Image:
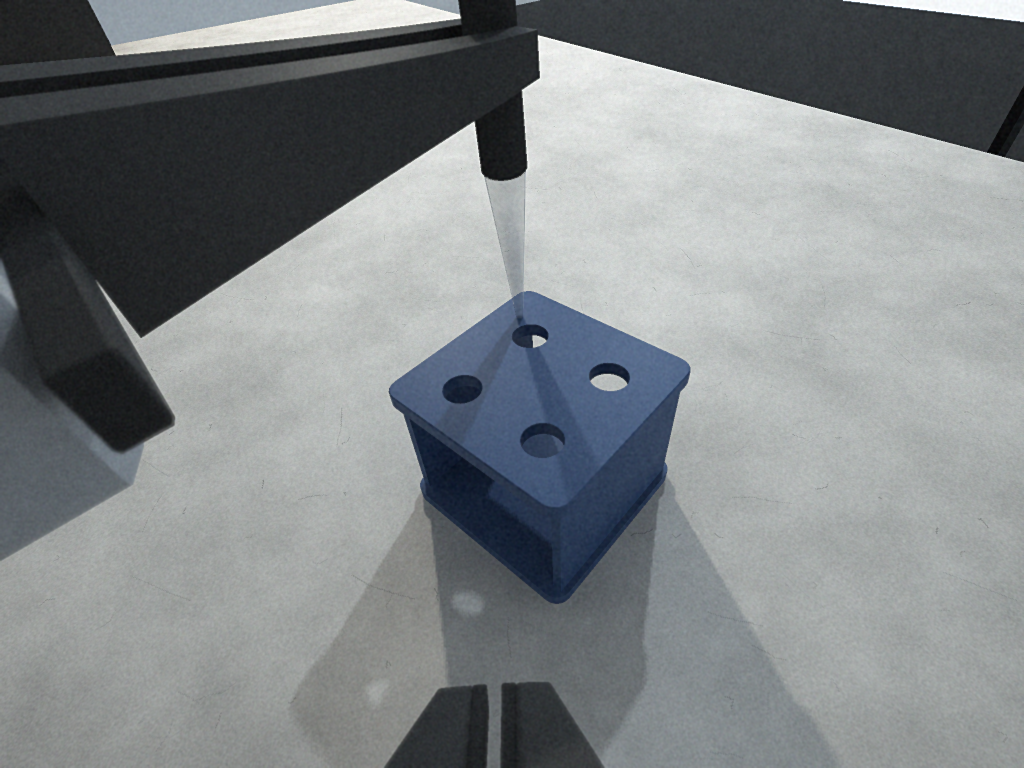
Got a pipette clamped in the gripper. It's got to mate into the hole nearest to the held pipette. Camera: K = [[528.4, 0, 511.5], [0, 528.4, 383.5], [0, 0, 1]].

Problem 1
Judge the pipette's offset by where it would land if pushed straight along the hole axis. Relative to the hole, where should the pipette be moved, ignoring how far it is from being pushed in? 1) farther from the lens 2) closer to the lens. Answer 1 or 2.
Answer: 2

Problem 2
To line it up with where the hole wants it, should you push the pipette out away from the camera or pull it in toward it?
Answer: Pull in

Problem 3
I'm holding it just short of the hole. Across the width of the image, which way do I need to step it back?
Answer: To the right.
